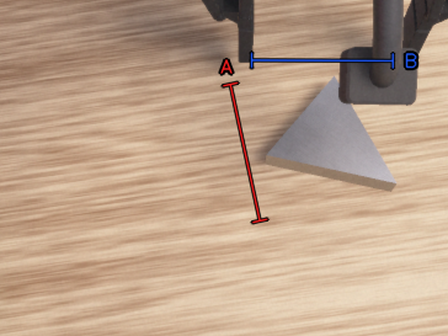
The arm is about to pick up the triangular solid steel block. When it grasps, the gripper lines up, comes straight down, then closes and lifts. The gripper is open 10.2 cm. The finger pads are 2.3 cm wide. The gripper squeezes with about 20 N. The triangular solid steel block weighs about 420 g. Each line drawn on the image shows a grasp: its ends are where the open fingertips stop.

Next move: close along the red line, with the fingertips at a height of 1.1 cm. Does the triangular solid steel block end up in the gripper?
No
